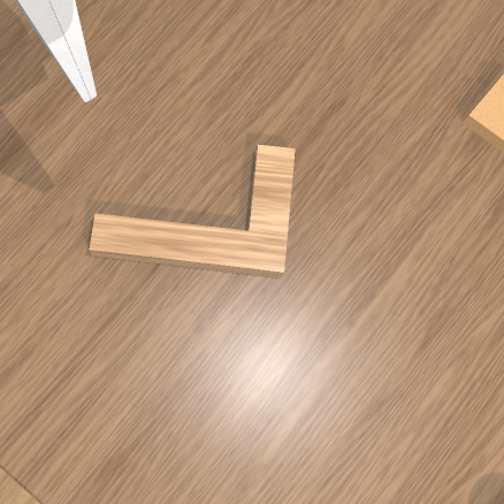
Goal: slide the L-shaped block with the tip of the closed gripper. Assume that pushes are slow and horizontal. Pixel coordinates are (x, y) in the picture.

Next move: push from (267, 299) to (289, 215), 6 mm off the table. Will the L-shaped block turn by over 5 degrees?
Yes.
